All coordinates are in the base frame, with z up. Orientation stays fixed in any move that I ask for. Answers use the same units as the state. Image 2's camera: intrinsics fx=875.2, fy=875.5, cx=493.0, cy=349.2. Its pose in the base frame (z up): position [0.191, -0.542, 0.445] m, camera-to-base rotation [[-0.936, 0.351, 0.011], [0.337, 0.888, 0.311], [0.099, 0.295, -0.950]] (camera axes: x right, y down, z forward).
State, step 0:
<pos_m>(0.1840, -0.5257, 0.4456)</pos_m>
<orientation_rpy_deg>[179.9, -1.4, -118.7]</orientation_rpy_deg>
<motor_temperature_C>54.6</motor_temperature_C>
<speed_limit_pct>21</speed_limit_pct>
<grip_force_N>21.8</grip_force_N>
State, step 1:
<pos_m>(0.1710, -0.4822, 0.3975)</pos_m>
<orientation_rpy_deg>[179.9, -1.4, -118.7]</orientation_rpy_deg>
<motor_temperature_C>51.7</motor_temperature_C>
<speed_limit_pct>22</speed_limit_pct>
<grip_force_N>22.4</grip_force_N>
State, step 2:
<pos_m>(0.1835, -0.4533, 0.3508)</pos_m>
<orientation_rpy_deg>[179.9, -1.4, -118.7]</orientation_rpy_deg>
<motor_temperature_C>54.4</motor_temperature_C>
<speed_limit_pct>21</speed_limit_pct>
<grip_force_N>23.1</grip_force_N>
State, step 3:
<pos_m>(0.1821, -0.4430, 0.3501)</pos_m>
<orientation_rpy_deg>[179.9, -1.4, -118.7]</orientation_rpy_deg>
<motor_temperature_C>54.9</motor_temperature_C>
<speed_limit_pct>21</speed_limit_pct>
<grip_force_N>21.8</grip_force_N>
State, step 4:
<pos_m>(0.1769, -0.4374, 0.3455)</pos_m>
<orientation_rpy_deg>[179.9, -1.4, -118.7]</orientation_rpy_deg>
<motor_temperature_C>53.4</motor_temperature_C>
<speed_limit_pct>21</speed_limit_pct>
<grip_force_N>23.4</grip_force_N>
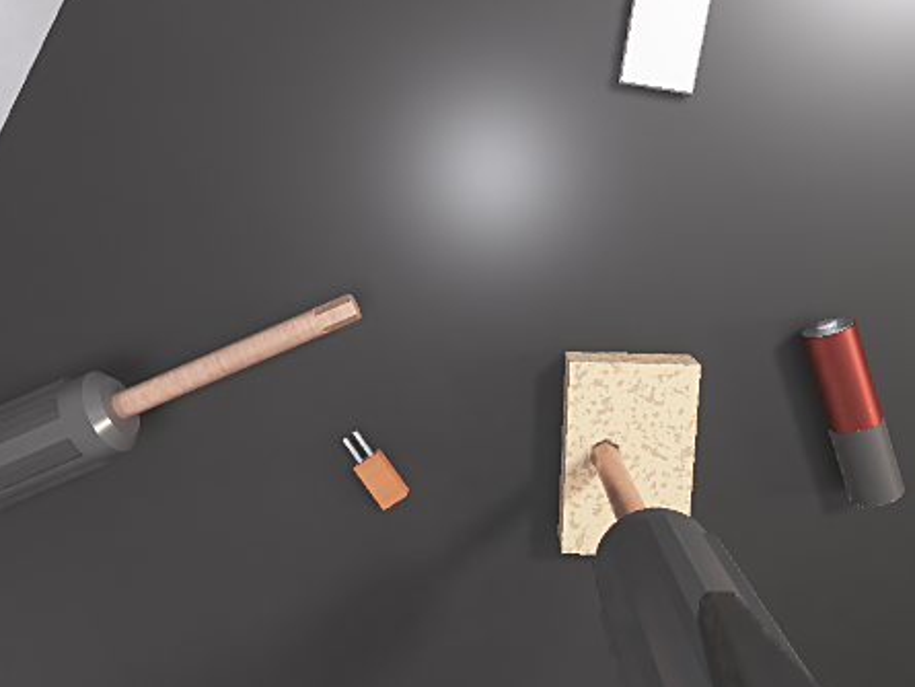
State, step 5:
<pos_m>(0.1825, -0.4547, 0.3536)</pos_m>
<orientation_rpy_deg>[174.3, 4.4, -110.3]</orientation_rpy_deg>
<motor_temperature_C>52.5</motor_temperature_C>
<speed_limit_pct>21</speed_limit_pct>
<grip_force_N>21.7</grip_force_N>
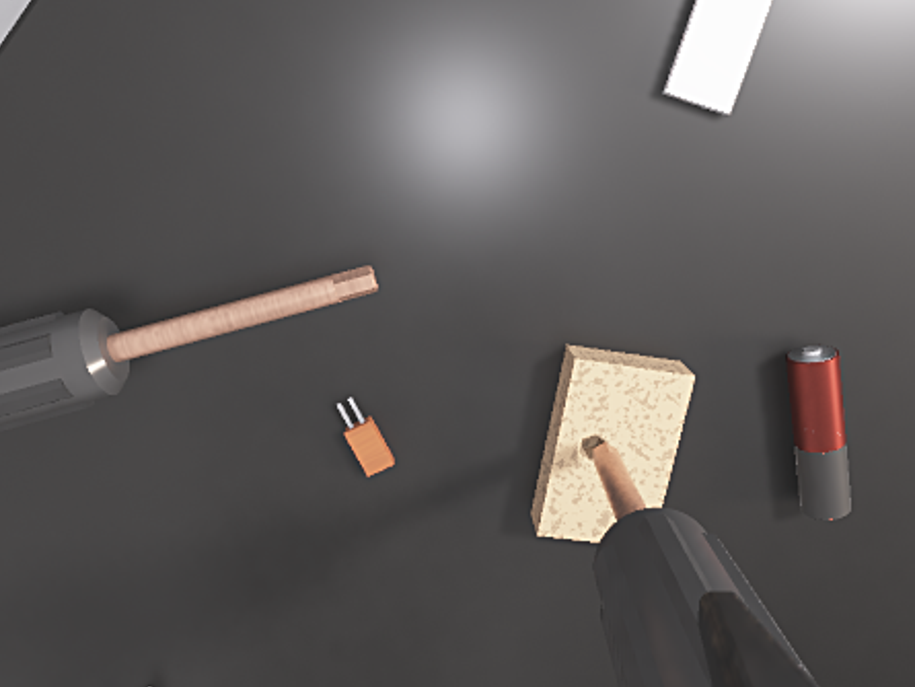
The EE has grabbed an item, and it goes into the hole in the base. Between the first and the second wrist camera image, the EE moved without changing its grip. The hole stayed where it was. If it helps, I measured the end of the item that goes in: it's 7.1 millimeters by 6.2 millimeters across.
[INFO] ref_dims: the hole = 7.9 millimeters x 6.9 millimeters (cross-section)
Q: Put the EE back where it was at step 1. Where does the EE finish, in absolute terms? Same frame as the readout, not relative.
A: (0.1710, -0.4822, 0.3975)
